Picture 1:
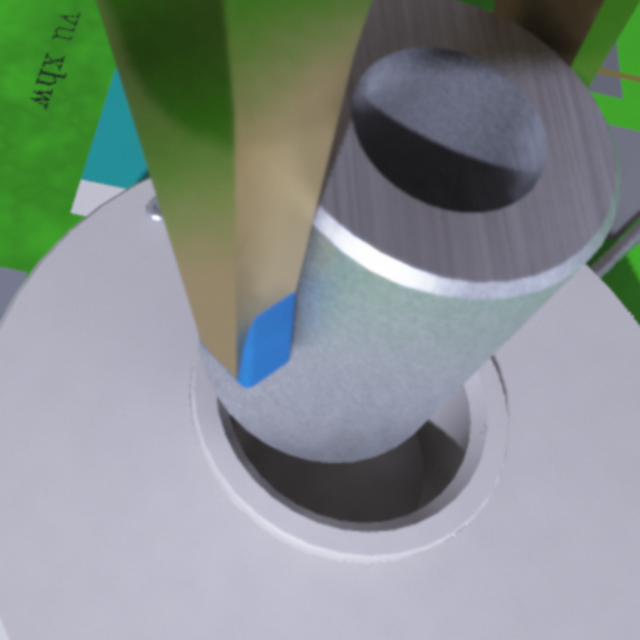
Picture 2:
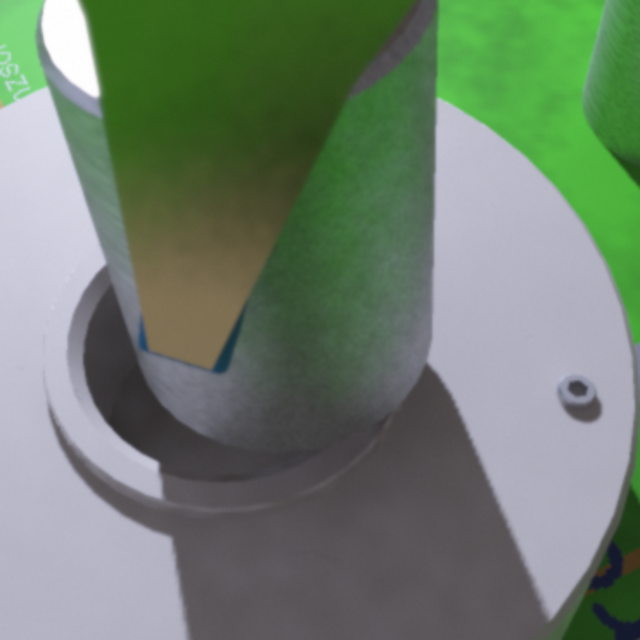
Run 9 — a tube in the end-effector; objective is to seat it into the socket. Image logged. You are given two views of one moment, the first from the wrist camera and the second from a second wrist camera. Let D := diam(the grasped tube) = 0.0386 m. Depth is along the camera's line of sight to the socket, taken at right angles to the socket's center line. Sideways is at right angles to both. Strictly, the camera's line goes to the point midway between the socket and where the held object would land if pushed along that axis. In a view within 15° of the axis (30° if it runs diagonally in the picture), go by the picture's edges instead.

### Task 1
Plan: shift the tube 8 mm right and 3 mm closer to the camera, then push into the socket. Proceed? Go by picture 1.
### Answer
Not yet. Tilt the tube's back end 3 degrees left and 3 degrees farther from the camera, pivoting on its bottom. Then make that move, and slide it straight in.
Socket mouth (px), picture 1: (353, 394)
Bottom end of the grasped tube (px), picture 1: (324, 339)
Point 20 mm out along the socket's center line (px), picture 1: (389, 331)
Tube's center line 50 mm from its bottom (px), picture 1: (437, 147)
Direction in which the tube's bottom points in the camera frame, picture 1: [-0.18, 0.47, 0.86]
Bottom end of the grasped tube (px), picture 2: (279, 320)
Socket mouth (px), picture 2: (220, 336)
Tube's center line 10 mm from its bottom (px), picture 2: (271, 272)
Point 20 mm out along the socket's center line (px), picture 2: (207, 247)
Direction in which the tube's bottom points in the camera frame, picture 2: [0.21, 0.68, 0.70]
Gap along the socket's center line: 6 mm
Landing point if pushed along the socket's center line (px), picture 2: (280, 344)
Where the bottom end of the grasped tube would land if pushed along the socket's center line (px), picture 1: (315, 356)
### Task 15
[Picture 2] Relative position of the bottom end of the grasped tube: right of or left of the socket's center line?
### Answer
Right
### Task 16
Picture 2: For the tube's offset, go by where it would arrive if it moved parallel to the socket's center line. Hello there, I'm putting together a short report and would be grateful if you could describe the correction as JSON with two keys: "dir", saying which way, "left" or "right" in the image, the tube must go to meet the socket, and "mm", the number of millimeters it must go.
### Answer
{"dir": "left", "mm": 8}
